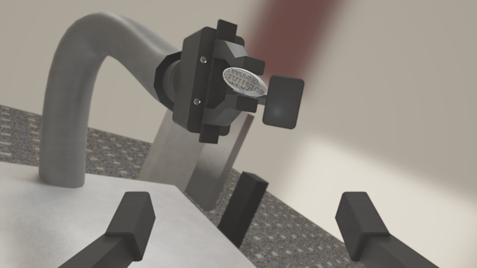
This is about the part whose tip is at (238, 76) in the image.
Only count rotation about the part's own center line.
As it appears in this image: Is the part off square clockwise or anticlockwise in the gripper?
Clockwise

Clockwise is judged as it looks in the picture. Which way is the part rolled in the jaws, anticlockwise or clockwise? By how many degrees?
13° clockwise

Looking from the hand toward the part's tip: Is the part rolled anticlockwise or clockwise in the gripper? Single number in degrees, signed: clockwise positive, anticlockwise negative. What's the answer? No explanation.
-13

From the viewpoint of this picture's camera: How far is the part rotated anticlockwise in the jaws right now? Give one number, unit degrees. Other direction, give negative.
-13
